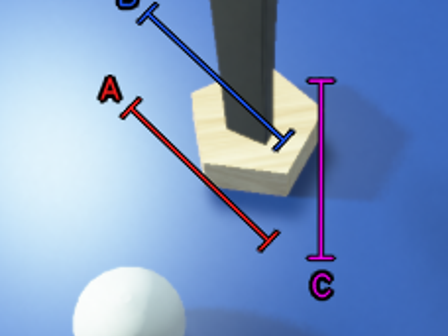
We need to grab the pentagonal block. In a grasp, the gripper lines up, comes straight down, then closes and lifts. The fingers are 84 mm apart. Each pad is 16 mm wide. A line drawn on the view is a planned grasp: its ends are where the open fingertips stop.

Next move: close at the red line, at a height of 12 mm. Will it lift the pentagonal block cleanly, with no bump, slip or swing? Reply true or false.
false
